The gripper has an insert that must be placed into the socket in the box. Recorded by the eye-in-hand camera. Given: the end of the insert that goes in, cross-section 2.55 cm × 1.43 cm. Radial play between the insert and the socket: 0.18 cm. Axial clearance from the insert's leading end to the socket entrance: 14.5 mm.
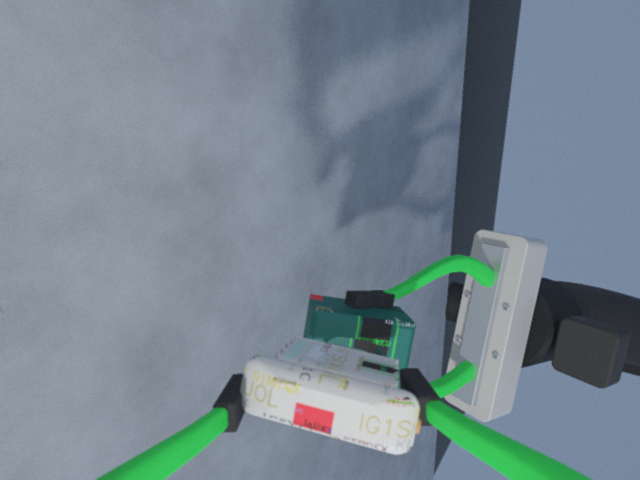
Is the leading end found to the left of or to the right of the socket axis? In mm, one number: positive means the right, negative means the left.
-3.7

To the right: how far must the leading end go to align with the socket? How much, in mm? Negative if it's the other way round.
3.7

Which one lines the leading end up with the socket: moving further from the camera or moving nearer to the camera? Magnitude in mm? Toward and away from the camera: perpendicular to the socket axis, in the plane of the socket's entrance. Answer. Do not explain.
5.5 mm further

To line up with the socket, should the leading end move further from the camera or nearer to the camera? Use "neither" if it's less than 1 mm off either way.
Further

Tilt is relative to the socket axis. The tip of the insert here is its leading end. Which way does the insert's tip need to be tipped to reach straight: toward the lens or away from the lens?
Toward the lens, by 12°.

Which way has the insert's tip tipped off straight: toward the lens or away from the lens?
Away from the lens, by 12°.

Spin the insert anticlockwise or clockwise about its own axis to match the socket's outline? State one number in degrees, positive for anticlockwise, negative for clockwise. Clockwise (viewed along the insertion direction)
1

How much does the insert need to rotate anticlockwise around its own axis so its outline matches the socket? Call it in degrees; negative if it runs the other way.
1

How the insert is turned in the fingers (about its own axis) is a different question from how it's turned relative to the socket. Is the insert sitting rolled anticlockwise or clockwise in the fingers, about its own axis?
Clockwise

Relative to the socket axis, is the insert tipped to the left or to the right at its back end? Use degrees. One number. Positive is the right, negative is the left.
-12

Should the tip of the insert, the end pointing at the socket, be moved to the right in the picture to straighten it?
No
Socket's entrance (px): (351, 356)
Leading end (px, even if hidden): (344, 361)
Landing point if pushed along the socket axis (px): (340, 348)
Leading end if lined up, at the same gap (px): (356, 370)
